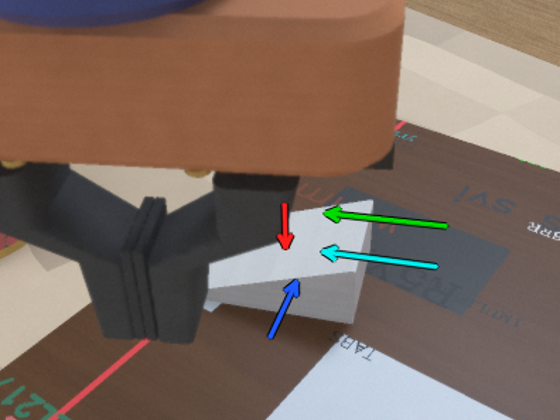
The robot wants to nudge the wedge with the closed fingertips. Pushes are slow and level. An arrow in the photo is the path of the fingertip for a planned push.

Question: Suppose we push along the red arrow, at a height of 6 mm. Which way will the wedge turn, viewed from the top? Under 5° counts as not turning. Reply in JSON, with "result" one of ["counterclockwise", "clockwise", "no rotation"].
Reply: {"result": "counterclockwise"}
